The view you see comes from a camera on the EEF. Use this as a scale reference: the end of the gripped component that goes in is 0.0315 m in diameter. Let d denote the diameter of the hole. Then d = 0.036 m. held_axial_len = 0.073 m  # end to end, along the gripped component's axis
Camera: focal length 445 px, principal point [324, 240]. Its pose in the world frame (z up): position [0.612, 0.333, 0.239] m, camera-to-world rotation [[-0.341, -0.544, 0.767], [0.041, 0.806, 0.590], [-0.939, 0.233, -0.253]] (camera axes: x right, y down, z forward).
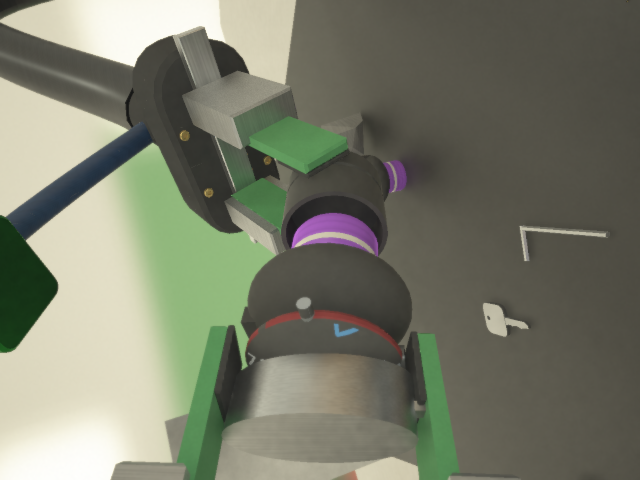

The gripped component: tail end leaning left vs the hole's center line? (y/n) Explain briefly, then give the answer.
Tip at [335, 244]
50 mm back along its center line: [324, 361]
If it were straight, that would be at [334, 357]
The difference has a component of 10.3 px left
At about 3.47 px/mm, that's 10.3 / 3.47 = 3.0 mm
Its tail end leans asin(3.0 / 50) = 3° that way, so its tip points right
Answer: yes
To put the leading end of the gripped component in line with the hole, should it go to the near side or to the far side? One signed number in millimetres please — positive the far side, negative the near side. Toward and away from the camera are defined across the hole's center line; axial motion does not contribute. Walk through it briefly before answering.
Tip at [335, 244], hole at [334, 235]
Gap along the axis ≈ 1.2 mm
Pushed straight in, it lands at [335, 242]
Its miss has a component of 6.5 px to the far side
Scale that way ≈ 2.06 px/mm
Offset = 6.5 / 2.06 = 3.2 mm
Answer: -3.2
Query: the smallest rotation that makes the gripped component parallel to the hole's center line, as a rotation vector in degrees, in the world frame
[1, -3, 2]
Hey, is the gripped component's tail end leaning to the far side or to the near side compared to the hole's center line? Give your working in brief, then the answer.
Tip at [335, 244]
50 mm back along its center line: [324, 361]
If it were straight, that would be at [334, 357]
The difference has a component of 4.1 px to the far side
At about 2.06 px/mm, that's 4.1 / 2.06 = 2.0 mm
Its tail end leans asin(2.0 / 50) = 2° that way, so its tip points to the near side
Answer: far side
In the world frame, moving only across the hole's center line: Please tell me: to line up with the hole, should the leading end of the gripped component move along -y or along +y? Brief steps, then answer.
Move right ≈ -0.5 mm, along [-0.36, 0.03, -0.93]
Move to the far side ≈ -3.2 mm, along [0.07, 1.00, 0.01]
y: -0.5 × 0.03 + -3.2 × 1.0 = -3.2 mm
Answer: -y
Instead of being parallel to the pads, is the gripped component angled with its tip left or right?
right
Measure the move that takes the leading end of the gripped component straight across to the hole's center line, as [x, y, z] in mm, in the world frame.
[-0.1, -3.2, 0.4]
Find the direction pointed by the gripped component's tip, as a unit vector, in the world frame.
[0.90, -0.10, -0.42]
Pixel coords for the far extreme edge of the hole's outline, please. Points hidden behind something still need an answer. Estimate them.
[334, 270]
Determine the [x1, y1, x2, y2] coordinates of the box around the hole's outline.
[286, 195, 382, 270]
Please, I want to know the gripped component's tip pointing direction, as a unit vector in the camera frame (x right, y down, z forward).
[0.08, -0.67, 0.74]
